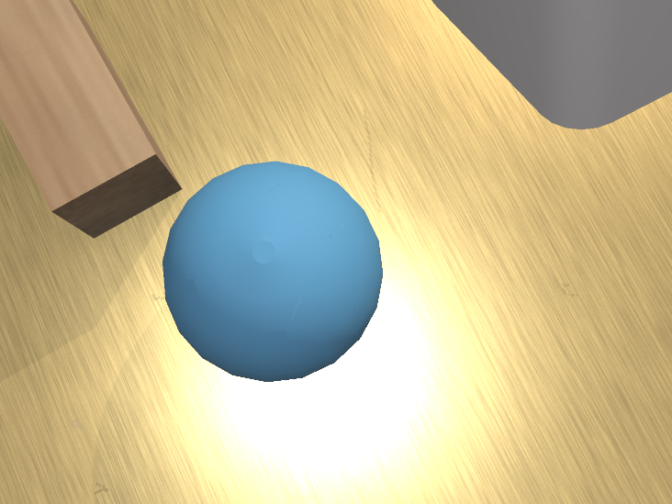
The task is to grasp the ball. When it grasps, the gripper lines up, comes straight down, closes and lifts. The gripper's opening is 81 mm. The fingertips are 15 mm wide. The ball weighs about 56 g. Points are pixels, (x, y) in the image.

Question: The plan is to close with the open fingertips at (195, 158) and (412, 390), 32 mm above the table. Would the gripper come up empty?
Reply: No.
